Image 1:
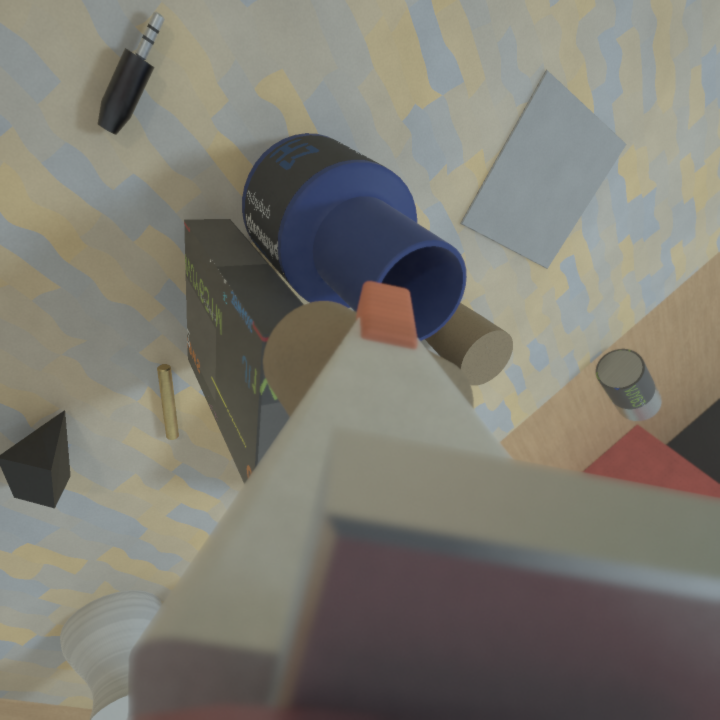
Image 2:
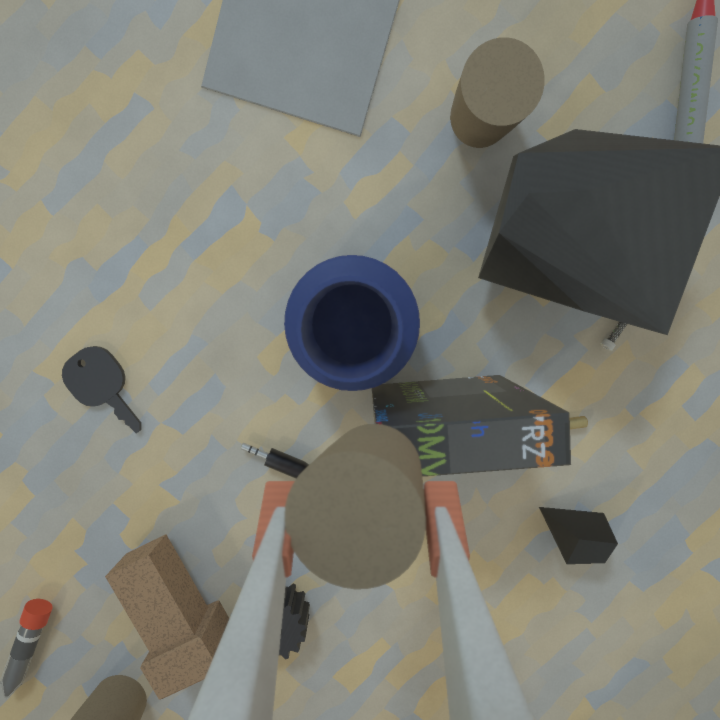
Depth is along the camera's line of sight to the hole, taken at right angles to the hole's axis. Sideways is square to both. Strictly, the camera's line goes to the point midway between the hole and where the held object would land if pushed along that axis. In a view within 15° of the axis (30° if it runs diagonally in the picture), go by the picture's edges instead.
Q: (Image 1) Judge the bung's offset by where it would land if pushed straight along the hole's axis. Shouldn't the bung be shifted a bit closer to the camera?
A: No
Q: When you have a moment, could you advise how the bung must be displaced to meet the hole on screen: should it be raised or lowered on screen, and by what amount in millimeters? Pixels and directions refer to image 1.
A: Raised, 31.2 mm
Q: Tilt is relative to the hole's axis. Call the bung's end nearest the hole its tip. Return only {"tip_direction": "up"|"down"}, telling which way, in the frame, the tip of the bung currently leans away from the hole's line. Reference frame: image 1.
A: {"tip_direction": "down"}
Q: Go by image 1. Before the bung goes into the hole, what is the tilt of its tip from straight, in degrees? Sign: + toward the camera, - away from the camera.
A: -4.5°
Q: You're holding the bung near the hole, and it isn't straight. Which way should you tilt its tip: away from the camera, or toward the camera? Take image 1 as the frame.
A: toward
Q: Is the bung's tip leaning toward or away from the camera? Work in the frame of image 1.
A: It's leaning away from the camera.
